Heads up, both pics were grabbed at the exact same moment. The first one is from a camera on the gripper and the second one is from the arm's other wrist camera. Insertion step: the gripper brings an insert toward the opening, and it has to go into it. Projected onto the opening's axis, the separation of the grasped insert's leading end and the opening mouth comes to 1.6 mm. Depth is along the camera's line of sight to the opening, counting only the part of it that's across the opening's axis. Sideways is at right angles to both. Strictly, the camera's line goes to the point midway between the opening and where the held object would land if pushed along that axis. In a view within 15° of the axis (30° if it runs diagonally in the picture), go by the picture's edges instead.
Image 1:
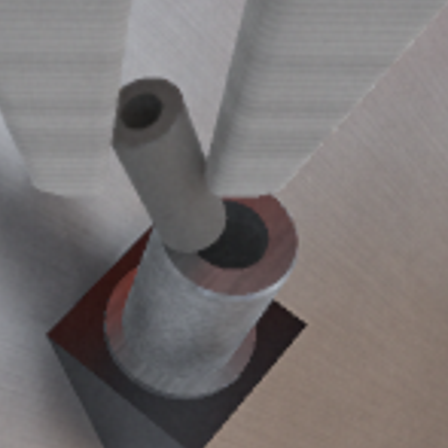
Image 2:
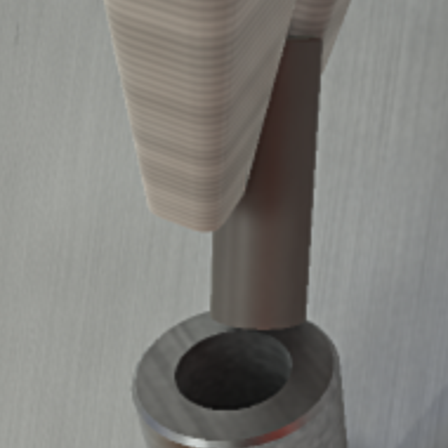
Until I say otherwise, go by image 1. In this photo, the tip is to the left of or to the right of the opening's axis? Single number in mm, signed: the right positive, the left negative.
-4

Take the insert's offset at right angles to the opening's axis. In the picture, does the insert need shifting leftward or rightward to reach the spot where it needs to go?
It needs shifting rightward.

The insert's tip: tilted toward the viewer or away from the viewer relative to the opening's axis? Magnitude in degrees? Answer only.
13.2 degrees away

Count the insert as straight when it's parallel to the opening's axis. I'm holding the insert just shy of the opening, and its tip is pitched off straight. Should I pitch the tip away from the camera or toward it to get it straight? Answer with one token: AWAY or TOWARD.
TOWARD

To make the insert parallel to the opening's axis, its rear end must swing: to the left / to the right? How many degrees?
22.0 degrees right

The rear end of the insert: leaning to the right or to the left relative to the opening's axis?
Left

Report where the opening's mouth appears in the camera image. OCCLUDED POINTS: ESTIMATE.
[228, 234]

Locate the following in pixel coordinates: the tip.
[191, 221]

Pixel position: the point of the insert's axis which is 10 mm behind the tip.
[167, 167]

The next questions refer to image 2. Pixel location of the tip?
[257, 315]

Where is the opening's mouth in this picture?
[232, 369]

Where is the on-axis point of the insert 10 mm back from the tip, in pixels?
[264, 170]

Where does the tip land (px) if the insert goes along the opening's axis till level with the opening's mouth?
[260, 332]

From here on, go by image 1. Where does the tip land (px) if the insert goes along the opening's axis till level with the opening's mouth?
[188, 230]

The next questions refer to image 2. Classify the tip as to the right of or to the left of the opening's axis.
Right

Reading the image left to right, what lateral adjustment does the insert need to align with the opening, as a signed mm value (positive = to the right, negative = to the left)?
-2 mm
